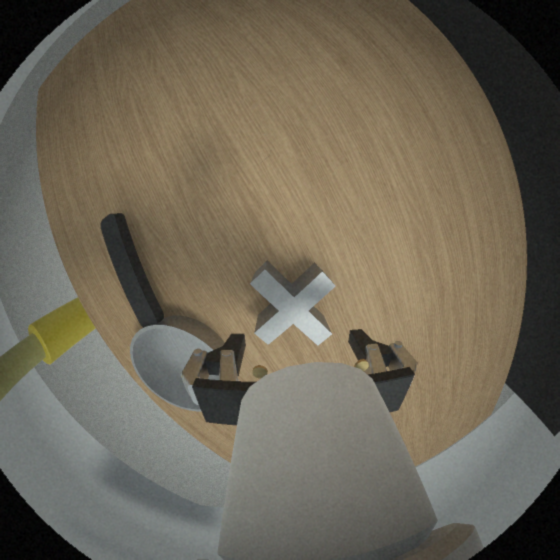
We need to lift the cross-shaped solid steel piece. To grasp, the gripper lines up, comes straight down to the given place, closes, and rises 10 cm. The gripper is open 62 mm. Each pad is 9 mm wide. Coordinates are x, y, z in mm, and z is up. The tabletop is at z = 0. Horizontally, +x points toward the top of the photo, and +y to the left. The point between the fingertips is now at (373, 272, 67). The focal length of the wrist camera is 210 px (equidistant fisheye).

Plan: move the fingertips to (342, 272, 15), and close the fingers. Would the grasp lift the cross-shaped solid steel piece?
No.

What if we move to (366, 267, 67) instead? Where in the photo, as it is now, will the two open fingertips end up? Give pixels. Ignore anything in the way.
(254, 349) and (354, 345)

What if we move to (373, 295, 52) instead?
(215, 326) and (308, 325)

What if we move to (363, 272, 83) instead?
(242, 370) and (354, 365)

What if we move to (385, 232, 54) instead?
(311, 313) and (398, 308)

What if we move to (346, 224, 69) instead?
(322, 374) and (403, 363)

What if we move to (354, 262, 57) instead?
(263, 356) and (353, 351)

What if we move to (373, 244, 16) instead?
(288, 305) and (361, 302)
